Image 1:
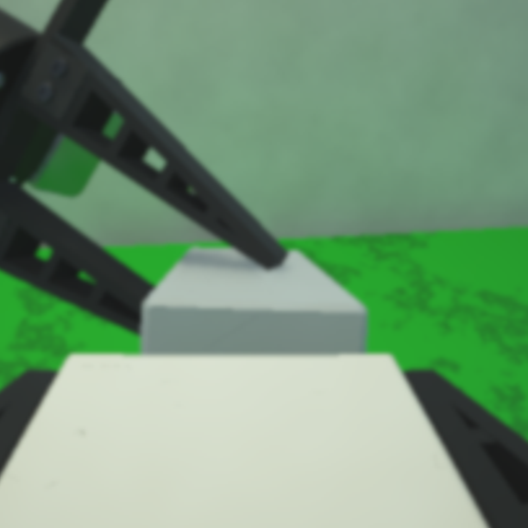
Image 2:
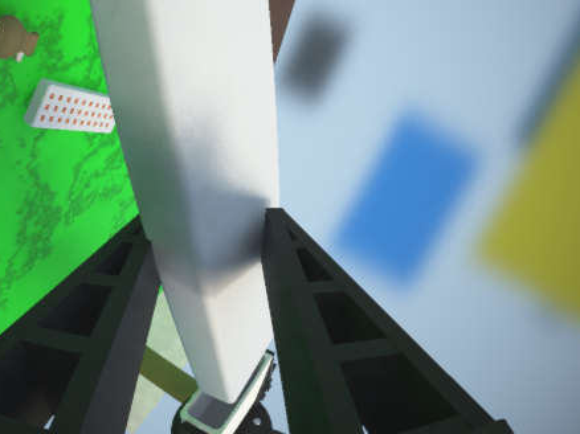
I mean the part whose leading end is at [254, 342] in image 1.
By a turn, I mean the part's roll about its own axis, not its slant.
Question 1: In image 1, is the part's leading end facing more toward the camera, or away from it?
Toward
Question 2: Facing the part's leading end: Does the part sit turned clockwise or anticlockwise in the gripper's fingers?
Anticlockwise
